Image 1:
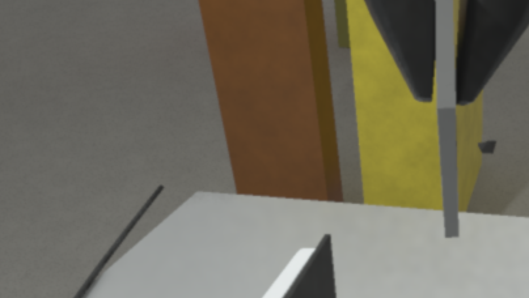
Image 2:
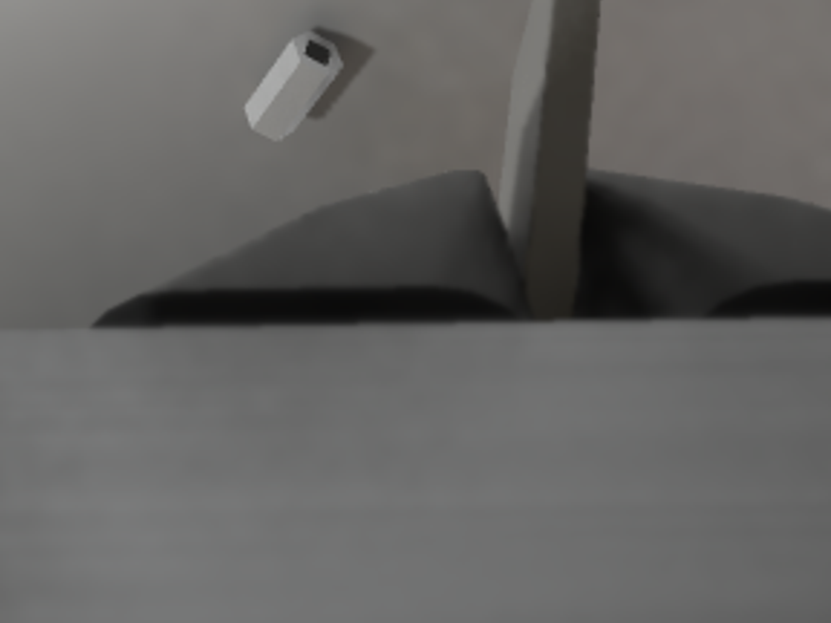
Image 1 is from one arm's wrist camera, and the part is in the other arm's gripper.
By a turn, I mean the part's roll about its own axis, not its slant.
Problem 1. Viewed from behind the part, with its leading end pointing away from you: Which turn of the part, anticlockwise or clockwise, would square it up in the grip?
Anticlockwise
